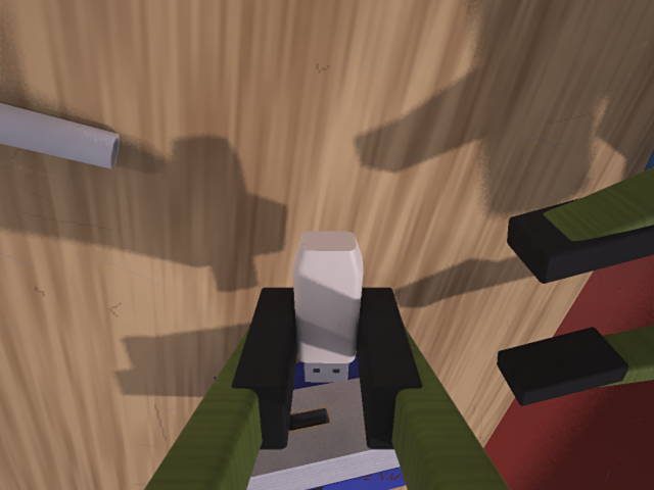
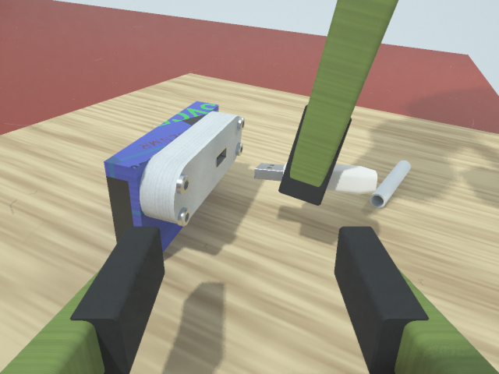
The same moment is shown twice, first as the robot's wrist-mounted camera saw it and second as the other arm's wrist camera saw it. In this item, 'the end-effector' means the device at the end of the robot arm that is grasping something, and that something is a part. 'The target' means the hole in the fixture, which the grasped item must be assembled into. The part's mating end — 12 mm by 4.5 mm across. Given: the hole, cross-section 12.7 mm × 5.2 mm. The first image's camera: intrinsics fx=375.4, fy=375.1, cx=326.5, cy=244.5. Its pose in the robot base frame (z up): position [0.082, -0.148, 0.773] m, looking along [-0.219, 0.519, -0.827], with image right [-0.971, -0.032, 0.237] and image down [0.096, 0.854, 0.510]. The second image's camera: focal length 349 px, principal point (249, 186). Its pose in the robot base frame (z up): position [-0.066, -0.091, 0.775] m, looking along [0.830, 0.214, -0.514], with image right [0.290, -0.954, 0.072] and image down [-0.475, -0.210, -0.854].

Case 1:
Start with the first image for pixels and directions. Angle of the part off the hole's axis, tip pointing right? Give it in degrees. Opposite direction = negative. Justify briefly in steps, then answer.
Tip at (326, 375)
30 mm back along its center line: (327, 301)
If it were straight, that would be at (329, 292)
The difference has a component of 2.5 px left
At about 4.17 px/mm, that's 2.5 / 4.17 = 0.6 mm
Its tail end leans asin(0.6 / 30) = 1° that way, so its tip points right
Final answer: 1

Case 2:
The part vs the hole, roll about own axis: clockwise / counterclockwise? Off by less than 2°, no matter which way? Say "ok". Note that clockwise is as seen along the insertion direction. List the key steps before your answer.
Across its tip, its midline runs from (305, 375) to (347, 375)
Matched to the hole, that would run from (305, 379) to (346, 371)
So it's rolled about 14° clockwise
Final answer: clockwise

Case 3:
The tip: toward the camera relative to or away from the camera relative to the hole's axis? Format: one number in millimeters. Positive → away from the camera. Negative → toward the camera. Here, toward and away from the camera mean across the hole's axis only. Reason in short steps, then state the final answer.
The first image: tip at (326, 375), hole at (308, 419)
The second image: tip at (257, 170), hole at (221, 157)
Let g be the gap along the axis, d the offset away from the first image's camera, and s the offset to the right in the first image
s ≈ 5.0 mm
In the first image it looks 11.2 mm out along the axis: 0.56 g + 0.83 d - 0.03 s = 11.2
In the second image it looks 16.3 mm out along the axis: 0.95 g + 0.07 d - 0.3 s = 16.3
Solving: g = 18.7 mm, d = 1.1 mm
Final answer: 1.1

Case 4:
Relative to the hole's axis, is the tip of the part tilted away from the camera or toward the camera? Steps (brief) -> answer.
If it were straight, the part would be seen about 40° from end-on
It's seen about 33° from end-on
Its tail end leans 40 - 33 = 7° toward the camera, so its tip points away from the camera
Final answer: away
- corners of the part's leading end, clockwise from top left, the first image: (305, 368), (346, 368), (347, 382), (304, 382)
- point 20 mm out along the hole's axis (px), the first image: (308, 375)
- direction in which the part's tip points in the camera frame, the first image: [-0.01, 0.79, 0.61]
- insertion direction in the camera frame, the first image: [-0.03, 0.85, 0.52]
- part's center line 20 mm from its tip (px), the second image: (304, 174)
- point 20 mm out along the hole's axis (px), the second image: (263, 166)
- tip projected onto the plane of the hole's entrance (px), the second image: (217, 162)
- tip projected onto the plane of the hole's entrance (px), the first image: (324, 415)

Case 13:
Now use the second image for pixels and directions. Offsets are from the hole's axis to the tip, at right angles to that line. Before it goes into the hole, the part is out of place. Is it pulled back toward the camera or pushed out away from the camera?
Pulled back

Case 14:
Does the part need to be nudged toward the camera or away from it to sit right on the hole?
Away from it
